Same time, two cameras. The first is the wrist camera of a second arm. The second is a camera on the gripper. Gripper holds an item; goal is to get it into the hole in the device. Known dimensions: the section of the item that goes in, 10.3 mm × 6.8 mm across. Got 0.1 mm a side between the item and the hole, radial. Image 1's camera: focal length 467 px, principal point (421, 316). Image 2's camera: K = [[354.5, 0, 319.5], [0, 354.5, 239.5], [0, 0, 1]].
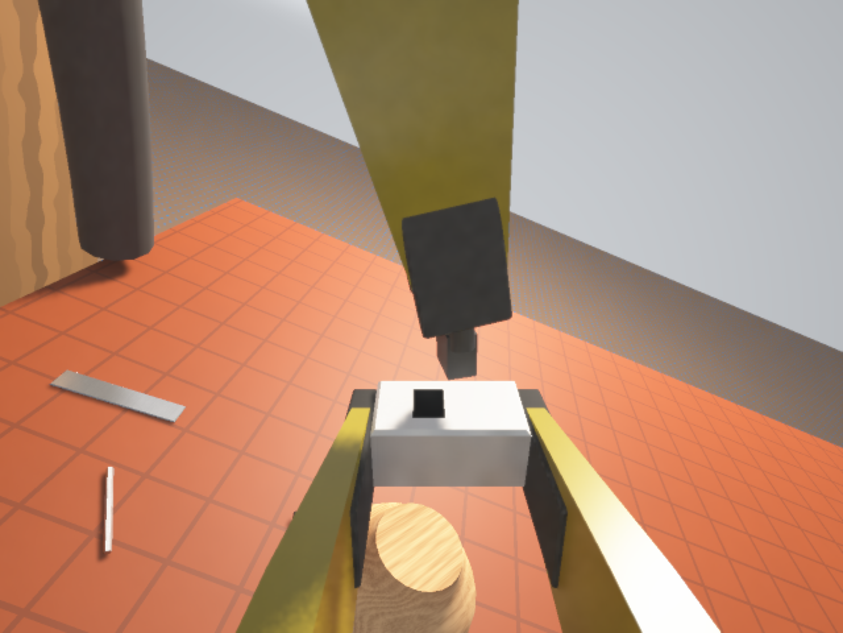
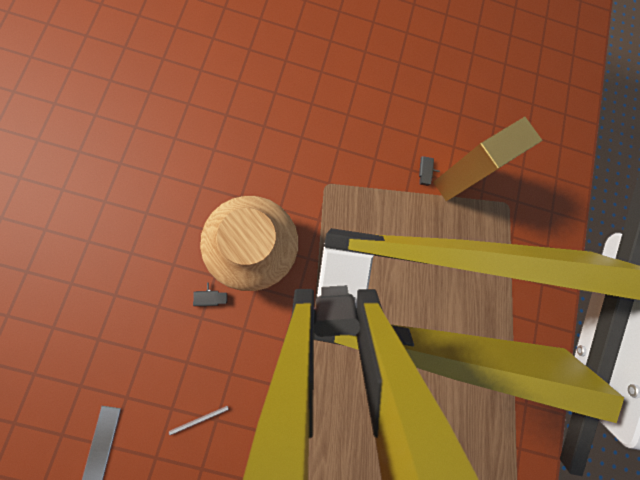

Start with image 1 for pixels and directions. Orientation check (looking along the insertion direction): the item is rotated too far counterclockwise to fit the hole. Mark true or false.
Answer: True

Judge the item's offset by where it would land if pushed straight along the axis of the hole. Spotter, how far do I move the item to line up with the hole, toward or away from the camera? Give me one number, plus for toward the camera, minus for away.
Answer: +4 mm

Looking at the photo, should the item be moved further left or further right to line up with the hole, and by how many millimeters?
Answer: Further left, 6 mm

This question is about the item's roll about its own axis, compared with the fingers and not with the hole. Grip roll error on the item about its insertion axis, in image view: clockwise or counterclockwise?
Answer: counterclockwise
